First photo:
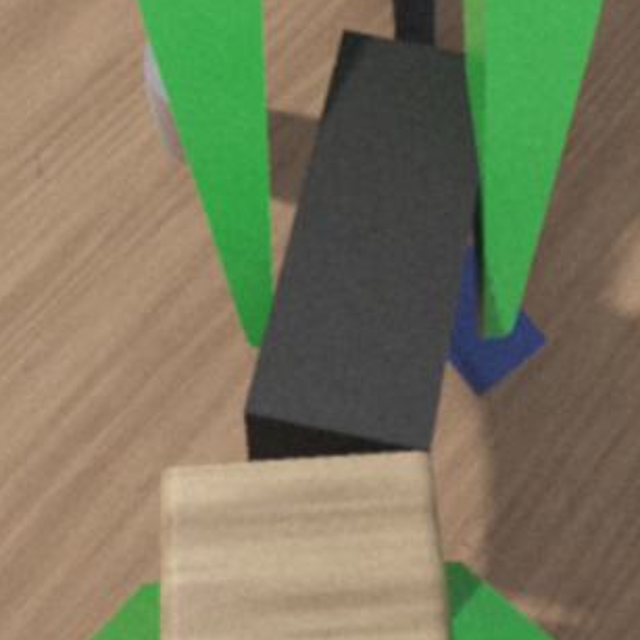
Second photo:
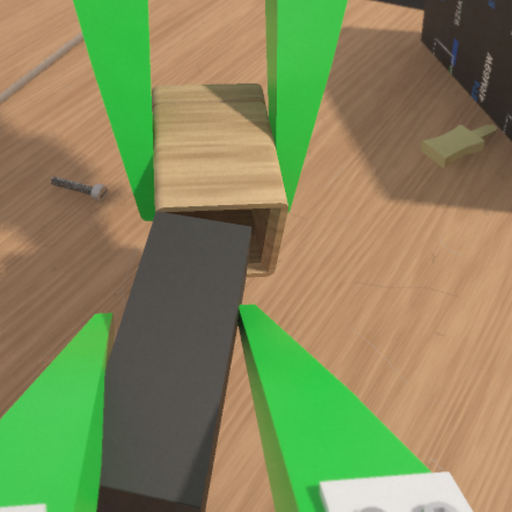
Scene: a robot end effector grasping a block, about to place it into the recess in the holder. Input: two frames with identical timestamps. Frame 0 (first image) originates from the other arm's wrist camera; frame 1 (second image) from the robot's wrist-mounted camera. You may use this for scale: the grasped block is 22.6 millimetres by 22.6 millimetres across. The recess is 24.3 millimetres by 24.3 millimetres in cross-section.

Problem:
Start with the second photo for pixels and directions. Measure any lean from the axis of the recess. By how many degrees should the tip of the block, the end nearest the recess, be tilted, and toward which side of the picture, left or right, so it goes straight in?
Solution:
15.6° to the left

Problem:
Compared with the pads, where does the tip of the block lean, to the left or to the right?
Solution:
Right

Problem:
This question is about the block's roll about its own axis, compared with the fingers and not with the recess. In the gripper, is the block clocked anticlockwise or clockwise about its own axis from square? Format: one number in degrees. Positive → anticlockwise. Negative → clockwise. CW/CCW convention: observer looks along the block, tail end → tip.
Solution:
0.0

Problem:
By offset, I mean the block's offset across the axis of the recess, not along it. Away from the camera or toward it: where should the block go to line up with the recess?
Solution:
Away from it

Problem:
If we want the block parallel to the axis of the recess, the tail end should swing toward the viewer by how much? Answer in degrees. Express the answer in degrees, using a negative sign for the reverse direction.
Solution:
-1.1

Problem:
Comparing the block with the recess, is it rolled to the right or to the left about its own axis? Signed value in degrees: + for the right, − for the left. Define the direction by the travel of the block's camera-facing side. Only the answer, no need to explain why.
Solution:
-1.5

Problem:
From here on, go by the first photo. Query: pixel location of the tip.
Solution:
x=332, y=461

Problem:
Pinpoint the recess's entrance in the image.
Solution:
x=299, y=497

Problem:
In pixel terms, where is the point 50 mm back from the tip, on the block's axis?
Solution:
x=402, y=142

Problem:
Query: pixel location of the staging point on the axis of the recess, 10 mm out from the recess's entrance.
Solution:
x=295, y=424

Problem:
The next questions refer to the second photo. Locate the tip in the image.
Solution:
x=203, y=246

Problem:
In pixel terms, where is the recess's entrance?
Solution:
x=219, y=244

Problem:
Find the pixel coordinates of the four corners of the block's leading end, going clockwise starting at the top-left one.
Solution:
x=156, y=210, x=251, y=226, x=246, y=279, x=160, y=264

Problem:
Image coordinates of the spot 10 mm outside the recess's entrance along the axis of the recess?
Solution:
x=223, y=278

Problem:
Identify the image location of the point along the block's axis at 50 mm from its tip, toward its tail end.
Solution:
x=152, y=458

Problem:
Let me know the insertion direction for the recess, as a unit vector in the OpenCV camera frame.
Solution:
[-0.08, -0.73, 0.68]

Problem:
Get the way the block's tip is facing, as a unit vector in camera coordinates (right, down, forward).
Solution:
[0.19, -0.72, 0.67]

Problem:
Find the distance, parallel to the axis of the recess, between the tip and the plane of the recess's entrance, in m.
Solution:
0.0032 m

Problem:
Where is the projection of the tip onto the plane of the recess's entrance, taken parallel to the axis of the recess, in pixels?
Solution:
x=202, y=236

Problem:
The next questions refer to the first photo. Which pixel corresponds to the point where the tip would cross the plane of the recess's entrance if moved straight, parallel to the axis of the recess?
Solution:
x=334, y=486
